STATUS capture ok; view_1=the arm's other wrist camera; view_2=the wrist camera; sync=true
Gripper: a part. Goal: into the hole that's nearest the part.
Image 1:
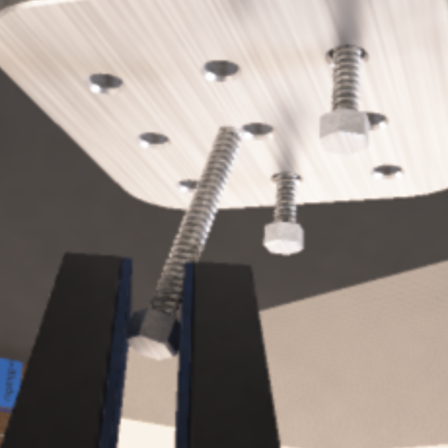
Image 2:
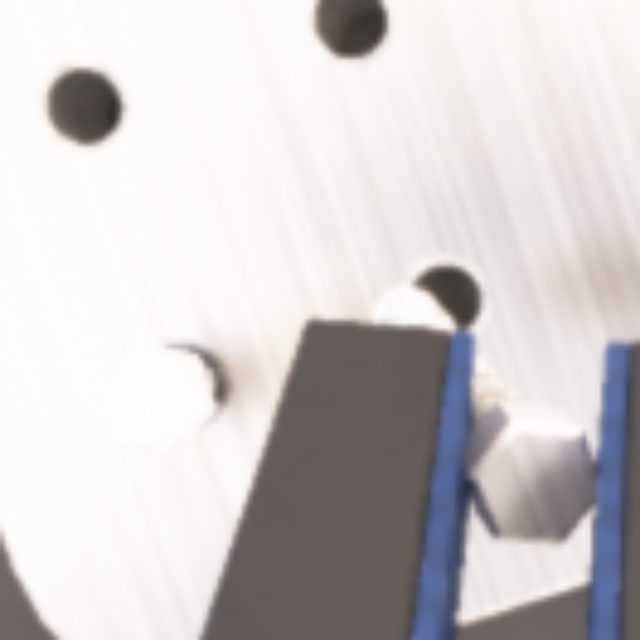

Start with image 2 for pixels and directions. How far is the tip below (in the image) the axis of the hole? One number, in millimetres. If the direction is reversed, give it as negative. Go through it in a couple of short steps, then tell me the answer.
Tip at (406, 315), hole at (445, 301)
Gap along the axis ≈ 7.6 mm
Pushed straight in, it lands at (415, 310)
Its miss has a component of 8.8 px toward the bottom of the picture
Scale that way ≈ 19.9 px/mm
Offset = 8.8 / 19.9 = 0.4 mm
Answer: 0.4
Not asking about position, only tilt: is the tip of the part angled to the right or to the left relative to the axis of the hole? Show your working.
Tip at (406, 315)
20 mm back along its center line: (500, 435)
If it were straight, that would be at (374, 335)
The difference has a component of 122.8 px to the right
At about 25.55 px/mm, that's 122.8 / 25.55 = 4.8 mm
Its back end leans asin(4.8 / 20) = 14° that way, so its tip points to the left
Answer: Left
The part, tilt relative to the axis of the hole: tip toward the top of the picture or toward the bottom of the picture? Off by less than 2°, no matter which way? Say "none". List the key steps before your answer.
Tip at (406, 315)
20 mm back along its center line: (500, 435)
If it were straight, that would be at (374, 335)
The difference has a component of 102.5 px toward the bottom of the picture
At about 25.41 px/mm, that's 102.5 / 25.41 = 4.0 mm
Its back end leans asin(4.0 / 20) = 12° that way, so its tip points toward the top of the picture
Answer: Up
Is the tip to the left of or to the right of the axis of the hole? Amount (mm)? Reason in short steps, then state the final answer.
Tip at (406, 315), hole at (445, 301)
Gap along the axis ≈ 7.6 mm
Pushed straight in, it lands at (415, 310)
Its miss has a component of 29.6 px to the left
Scale that way ≈ 19.92 px/mm
Offset = 29.6 / 19.92 = 1.5 mm
Answer: 1.5 mm left
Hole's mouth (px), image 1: (221, 71)
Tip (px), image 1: (231, 133)
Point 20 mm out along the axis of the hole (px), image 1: (210, 244)
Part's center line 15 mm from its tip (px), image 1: (187, 248)
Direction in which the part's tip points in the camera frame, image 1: [0.29, -0.86, 0.42]
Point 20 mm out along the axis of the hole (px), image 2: (423, 316)
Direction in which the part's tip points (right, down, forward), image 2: [-0.31, -0.33, 0.89]
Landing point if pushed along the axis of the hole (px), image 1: (235, 69)
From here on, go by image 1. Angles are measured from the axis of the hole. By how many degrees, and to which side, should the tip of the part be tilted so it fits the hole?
14° to the left
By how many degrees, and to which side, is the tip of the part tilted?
14° to the right
